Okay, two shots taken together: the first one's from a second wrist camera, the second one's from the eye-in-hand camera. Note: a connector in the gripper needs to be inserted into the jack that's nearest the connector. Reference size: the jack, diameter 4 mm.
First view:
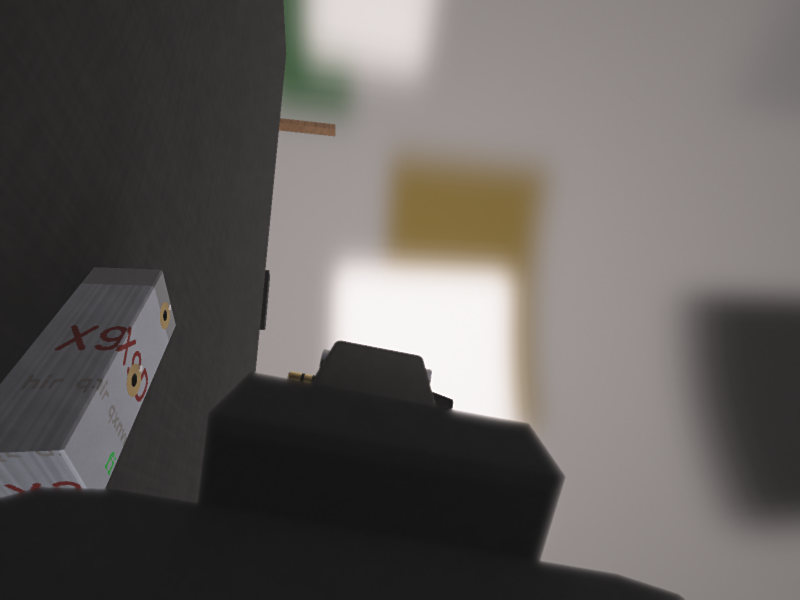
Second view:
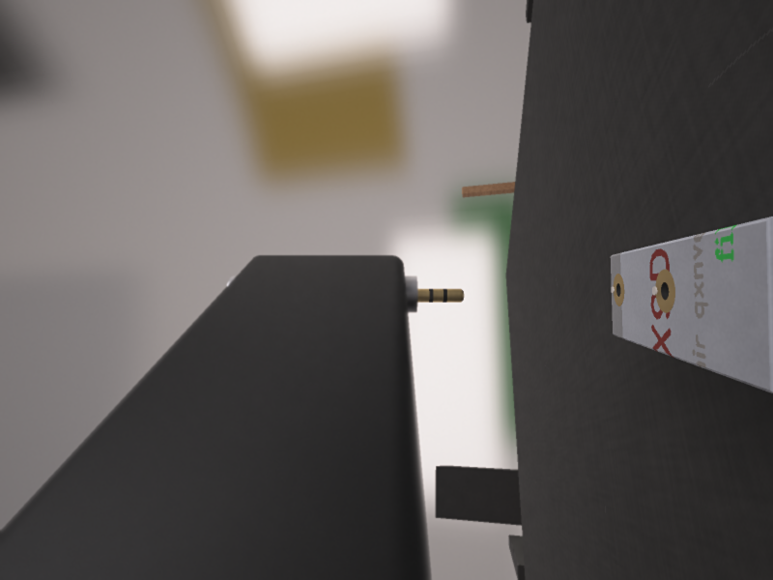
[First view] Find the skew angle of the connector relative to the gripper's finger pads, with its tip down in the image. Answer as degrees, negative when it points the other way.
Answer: 0

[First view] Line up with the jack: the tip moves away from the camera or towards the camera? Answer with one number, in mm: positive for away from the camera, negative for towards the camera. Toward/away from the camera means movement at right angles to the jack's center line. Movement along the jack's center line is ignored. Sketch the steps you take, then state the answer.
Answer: The first view: tip at (288, 376), jack at (134, 380)
The second view: tip at (463, 295), jack at (665, 291)
Let g be the gap along the axis, d the offset away from the first view's camera, and s the offset downward in the first view
s ≈ -0.8 mm
In the first view it looks 41.9 mm out along the axis: 0.93 g + 0.36 d = 41.9
In the second view it looks -0.7 mm across the axis (down is positive): -0.75 d - 0.66 s = -0.7
Solving: g = 44.4 mm, d = 1.6 mm
=> -1.6

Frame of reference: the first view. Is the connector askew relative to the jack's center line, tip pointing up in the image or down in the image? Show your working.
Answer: Tip at (288, 376)
50 mm back along its center line: (439, 404)
If it were straight, that would be at (437, 374)
The difference has a component of 28.8 px down in the image
At about 3.01 px/mm, that's 28.8 / 3.01 = 9.6 mm
Its tail end leans asin(9.6 / 50) = 11° that way, so its tip points up in the image
=> up

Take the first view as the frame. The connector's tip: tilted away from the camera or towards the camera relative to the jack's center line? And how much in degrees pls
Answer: 7° away
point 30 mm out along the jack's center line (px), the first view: (240, 379)
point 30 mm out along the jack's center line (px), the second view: (523, 296)
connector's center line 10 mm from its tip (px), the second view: (423, 295)
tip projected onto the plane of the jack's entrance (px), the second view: (661, 288)
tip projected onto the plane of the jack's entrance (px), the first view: (136, 377)

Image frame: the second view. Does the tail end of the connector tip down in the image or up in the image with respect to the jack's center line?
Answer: up

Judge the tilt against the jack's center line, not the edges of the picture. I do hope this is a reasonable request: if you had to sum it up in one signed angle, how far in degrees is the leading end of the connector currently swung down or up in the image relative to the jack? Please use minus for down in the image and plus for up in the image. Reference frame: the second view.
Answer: -2°

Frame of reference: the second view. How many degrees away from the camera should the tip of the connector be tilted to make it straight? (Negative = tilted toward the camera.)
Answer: -13°

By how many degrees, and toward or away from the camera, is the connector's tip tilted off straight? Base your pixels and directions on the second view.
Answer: 13 degrees, away from the camera.
